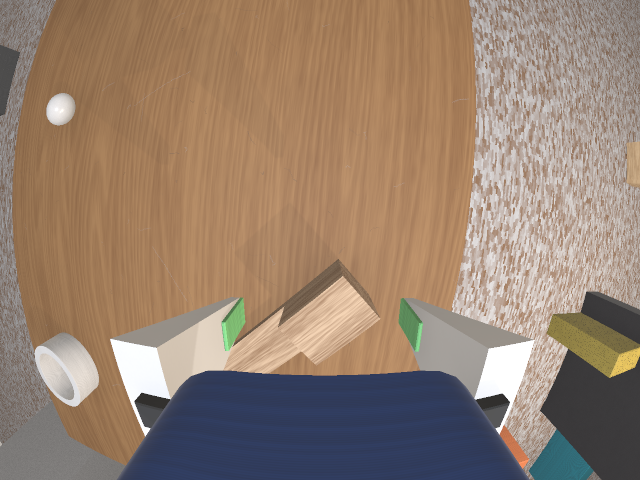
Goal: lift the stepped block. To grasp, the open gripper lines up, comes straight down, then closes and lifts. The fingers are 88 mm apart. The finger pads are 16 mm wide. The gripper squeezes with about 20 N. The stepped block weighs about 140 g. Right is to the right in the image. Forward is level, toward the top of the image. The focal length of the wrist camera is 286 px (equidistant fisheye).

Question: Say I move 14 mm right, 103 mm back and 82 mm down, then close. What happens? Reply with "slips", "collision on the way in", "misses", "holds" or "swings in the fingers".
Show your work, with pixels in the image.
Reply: Open fingertips: (290, 374) and (381, 373)
Their height above the table: 27 mm
Way in: clear.
Between the pads: nothing. They close 24 mm to the side of it.
Answer: misses
